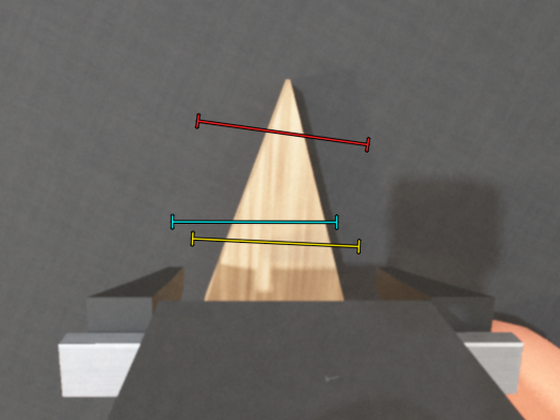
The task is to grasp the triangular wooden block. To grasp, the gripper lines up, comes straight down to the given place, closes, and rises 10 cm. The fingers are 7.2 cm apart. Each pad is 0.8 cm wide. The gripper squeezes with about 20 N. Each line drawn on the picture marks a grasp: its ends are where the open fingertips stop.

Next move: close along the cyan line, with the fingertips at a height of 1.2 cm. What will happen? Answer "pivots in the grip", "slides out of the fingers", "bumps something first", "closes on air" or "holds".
holds
